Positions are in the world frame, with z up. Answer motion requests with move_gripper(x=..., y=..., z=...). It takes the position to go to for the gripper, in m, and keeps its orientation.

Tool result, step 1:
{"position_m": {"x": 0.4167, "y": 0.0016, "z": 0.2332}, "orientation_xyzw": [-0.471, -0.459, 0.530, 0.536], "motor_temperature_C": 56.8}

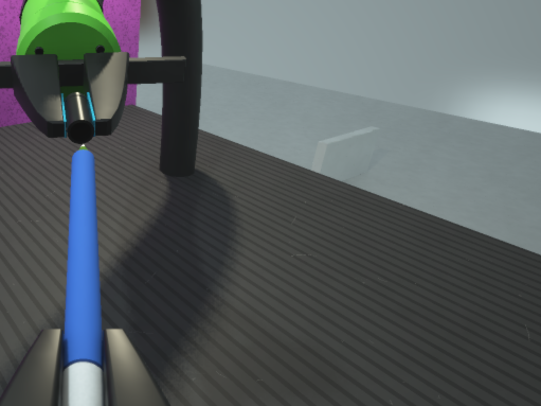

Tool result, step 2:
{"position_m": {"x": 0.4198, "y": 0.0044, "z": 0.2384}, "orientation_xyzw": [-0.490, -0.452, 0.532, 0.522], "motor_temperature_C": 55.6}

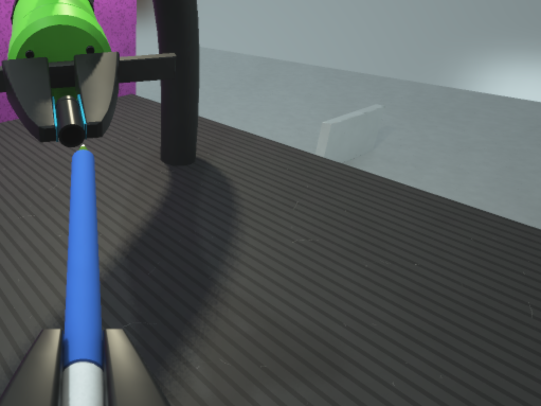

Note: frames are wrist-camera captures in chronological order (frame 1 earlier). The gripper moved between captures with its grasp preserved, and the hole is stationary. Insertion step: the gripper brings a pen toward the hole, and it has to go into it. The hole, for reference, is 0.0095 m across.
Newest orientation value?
[-0.490, -0.452, 0.532, 0.522]
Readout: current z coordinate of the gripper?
0.2384 m
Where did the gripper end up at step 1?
{"x": 0.4167, "y": 0.0016, "z": 0.2332}
